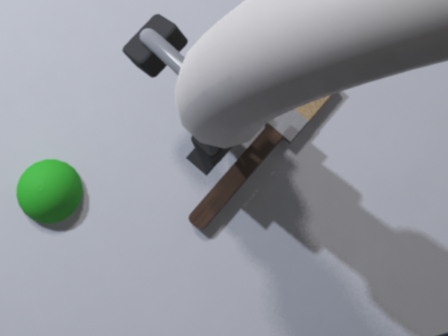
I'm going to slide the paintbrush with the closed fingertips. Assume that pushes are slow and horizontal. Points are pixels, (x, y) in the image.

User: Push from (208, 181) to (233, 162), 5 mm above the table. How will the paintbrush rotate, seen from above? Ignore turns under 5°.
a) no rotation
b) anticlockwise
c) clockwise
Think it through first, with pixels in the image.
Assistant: In the image, it goes mostly right.
The center of mass is at (270, 137).
The push's line passes through the center of mass.
Pushing right, through the center of mass, slides it with almost no turn.
Answer: a
